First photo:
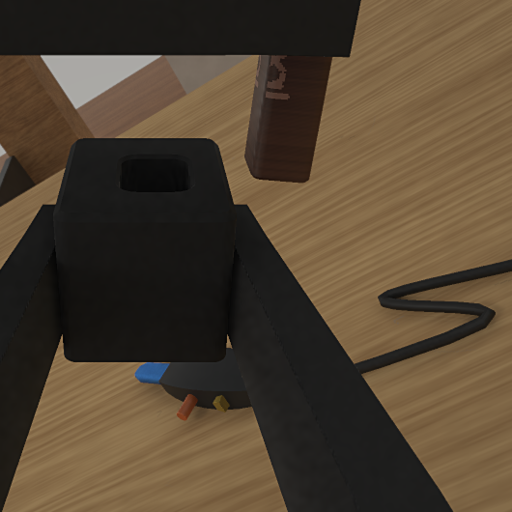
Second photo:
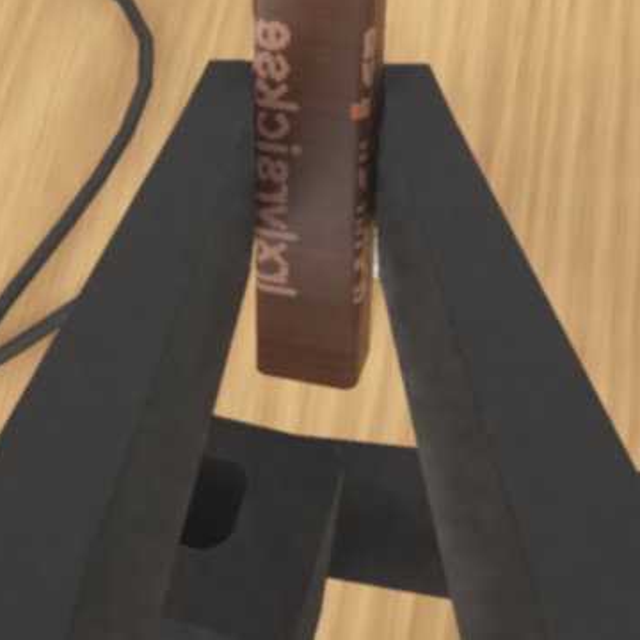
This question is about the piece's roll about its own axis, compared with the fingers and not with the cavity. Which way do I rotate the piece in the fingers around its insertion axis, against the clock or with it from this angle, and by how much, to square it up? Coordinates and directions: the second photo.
Against the clock, 14°

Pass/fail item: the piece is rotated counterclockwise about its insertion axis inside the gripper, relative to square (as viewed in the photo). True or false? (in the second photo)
False

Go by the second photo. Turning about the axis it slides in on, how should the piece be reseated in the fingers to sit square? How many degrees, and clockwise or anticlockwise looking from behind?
14 degrees anticlockwise

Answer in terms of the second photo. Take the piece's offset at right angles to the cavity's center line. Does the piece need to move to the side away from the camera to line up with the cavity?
No

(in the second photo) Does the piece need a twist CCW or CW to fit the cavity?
It needs a 2° twist CCW.

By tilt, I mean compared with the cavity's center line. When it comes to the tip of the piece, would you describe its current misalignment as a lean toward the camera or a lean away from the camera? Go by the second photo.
Toward

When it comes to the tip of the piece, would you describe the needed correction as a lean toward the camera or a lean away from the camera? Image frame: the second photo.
Away

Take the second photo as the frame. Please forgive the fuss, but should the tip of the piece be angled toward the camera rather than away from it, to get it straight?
No

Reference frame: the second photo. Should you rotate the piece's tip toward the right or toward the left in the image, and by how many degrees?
Toward the left, 4°

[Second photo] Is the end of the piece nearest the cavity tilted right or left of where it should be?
right

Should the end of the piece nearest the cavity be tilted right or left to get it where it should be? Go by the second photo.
left

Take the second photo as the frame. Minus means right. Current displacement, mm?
-18.1 mm

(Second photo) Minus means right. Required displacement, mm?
18.1 mm
